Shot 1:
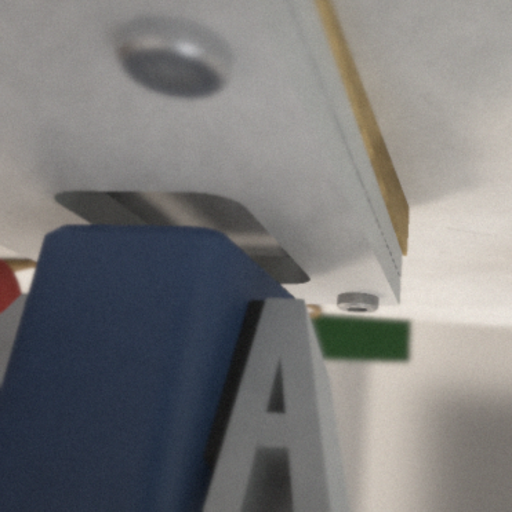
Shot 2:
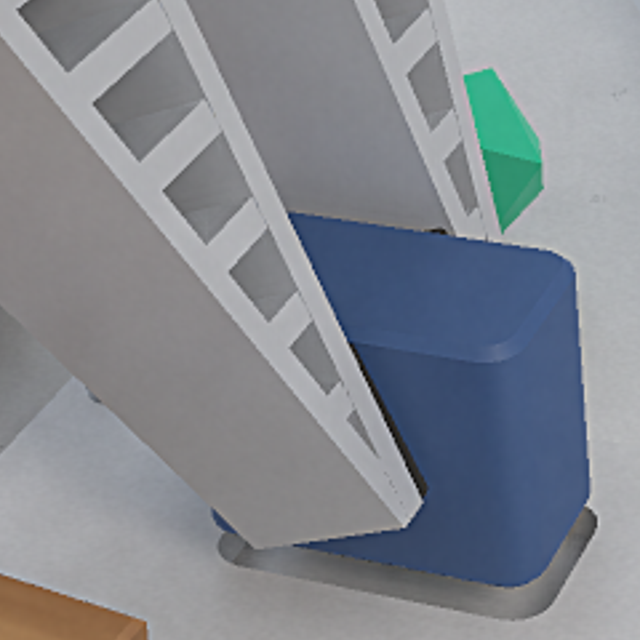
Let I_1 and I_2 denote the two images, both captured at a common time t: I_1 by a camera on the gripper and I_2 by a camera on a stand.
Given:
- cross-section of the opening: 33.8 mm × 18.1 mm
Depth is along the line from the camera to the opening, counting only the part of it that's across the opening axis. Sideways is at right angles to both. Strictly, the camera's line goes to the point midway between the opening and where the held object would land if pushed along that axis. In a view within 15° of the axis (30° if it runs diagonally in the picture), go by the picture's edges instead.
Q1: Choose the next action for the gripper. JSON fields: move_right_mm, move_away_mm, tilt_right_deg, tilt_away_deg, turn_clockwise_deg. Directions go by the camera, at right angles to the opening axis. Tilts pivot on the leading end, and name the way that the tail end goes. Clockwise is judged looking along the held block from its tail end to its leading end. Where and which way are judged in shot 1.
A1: {"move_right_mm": 0.2, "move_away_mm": 0.1, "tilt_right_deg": 0, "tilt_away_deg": 0, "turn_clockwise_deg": 0}
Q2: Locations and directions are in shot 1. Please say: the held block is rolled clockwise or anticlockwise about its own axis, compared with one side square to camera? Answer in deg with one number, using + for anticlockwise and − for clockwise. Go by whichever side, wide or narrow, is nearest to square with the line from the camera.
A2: 24
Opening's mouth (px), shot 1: [204, 246]
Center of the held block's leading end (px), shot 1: [198, 270]
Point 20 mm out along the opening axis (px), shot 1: [169, 437]
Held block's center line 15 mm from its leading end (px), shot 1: [172, 413]
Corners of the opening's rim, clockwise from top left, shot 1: [36, 190], [232, 192], [316, 284], [186, 282]
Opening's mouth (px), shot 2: [407, 533]
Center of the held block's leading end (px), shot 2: [402, 510]
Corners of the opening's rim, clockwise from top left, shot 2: [289, 448], [609, 508], [538, 627], [203, 559]
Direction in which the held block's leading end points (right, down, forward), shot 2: [0.06, 0.78, 0.62]
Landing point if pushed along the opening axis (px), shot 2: [405, 534]
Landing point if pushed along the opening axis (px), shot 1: [203, 246]
